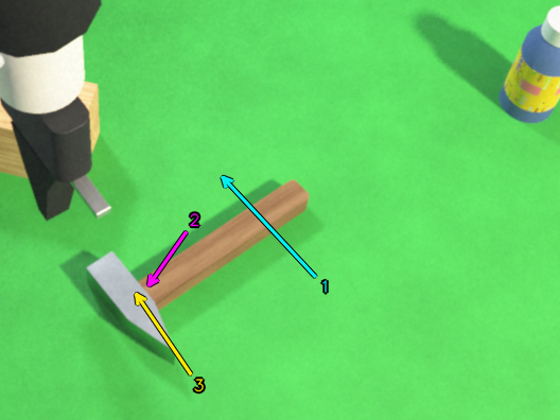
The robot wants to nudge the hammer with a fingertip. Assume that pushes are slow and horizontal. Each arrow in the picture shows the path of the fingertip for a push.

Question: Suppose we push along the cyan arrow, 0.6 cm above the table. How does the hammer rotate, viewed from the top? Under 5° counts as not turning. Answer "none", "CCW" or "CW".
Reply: CCW
